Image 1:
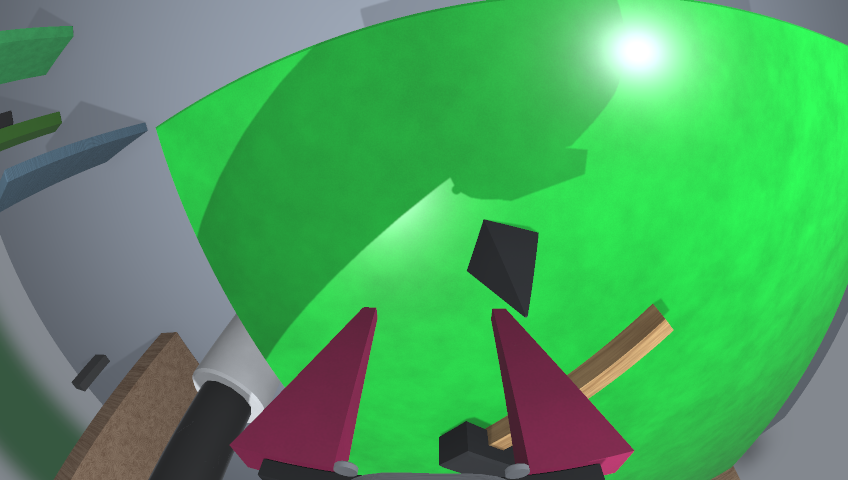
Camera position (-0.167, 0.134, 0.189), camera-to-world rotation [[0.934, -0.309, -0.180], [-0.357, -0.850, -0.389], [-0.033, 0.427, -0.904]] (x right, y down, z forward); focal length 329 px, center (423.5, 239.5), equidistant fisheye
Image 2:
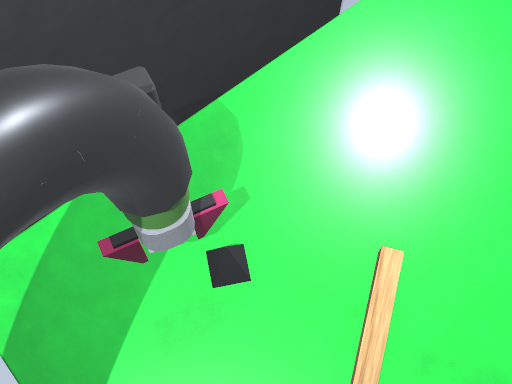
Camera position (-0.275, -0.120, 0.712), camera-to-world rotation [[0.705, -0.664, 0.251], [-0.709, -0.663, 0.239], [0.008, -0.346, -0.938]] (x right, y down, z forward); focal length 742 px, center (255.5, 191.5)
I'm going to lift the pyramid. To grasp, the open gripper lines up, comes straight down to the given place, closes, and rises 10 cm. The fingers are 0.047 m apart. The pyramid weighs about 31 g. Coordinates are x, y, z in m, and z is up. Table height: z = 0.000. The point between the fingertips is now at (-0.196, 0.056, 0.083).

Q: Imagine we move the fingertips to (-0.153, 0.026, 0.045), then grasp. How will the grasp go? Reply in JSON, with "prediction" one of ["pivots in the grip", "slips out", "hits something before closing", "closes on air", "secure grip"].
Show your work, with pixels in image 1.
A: Open fingertips: (485, 287) and (567, 286)
Their height above the table: 0.045 m
Way in: clear.
The fingers overlap it by 0.023 m from their tips.
Width at the pads: 0.015 m
Once gripped, the pads press on it about 20° from head-on.
Weight: about 31 g
Center of mass: (507, 265), 0.002 m horizontally from the middle of where it's gripped
The pads can hold that.
Answer: {"prediction": "secure grip"}

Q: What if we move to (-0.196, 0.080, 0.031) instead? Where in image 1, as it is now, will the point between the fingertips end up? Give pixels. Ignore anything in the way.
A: (418, 214)

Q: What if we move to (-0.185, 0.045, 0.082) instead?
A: (467, 324)
